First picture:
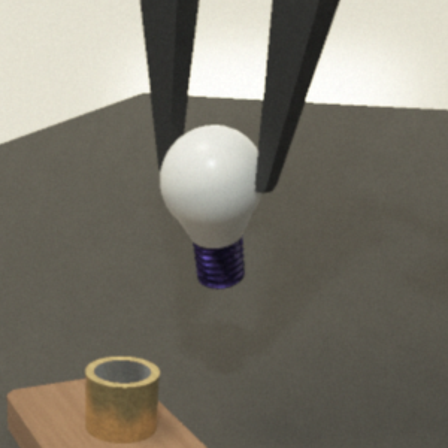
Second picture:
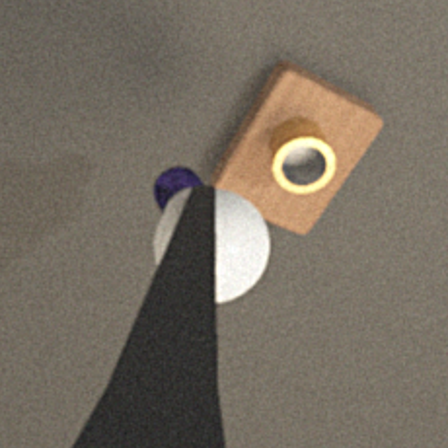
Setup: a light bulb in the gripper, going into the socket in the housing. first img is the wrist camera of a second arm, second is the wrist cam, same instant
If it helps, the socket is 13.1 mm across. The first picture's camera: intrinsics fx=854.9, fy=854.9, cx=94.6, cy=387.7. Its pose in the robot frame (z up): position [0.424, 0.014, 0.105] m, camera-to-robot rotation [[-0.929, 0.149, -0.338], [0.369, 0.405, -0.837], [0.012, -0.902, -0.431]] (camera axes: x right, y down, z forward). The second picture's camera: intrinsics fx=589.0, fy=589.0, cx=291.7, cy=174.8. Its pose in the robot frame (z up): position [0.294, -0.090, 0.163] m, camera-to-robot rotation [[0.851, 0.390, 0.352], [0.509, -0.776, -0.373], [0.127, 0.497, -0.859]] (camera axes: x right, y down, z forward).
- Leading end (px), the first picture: (221, 276)
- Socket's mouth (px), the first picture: (122, 371)
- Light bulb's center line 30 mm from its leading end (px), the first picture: (210, 163)
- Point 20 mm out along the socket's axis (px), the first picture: (124, 287)
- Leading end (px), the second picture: (176, 187)
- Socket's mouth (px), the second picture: (304, 166)
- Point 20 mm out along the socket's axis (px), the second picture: (316, 206)
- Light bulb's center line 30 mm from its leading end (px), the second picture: (218, 255)
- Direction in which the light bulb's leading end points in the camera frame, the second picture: [-0.44, -0.44, 0.78]
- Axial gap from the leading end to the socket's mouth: 15.1 mm
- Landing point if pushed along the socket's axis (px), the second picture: (178, 157)
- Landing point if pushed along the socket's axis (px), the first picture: (216, 333)
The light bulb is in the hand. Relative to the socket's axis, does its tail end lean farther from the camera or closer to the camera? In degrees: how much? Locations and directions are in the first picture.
Closer, 16.4°
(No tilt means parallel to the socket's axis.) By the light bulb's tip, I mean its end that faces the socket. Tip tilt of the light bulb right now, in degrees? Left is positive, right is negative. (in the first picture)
-9.0°
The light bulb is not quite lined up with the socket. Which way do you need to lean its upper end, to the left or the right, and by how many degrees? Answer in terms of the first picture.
To the right, 9.0°
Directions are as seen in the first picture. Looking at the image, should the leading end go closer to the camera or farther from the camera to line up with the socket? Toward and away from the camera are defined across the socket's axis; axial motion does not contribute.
Closer
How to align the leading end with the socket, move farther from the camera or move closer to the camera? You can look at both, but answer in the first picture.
Closer
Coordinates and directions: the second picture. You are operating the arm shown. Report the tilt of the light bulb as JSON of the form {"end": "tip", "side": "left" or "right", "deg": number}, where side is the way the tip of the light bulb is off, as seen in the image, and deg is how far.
{"end": "tip", "side": "left", "deg": 18.7}
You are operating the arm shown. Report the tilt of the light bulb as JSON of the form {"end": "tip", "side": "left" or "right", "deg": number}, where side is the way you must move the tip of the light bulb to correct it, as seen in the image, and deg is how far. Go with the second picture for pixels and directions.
{"end": "tip", "side": "right", "deg": 18.7}
